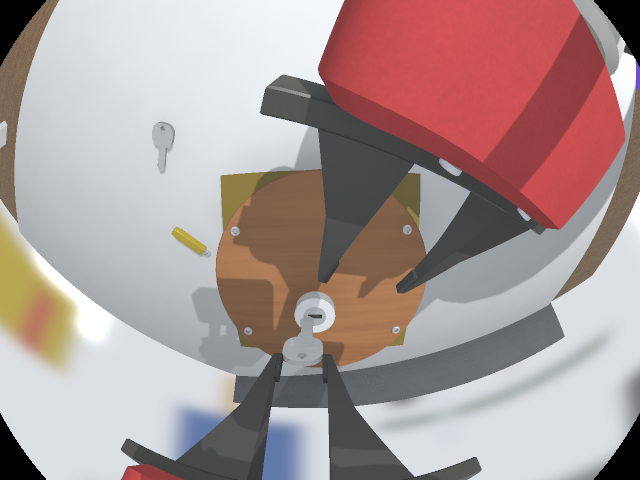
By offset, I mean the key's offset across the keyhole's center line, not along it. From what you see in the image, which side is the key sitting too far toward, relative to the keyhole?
The left
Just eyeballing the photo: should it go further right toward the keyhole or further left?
It should go further right.
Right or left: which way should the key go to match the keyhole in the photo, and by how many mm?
Right, 4.6 mm
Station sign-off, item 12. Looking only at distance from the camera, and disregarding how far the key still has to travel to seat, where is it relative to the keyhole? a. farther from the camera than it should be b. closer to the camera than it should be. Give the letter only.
b
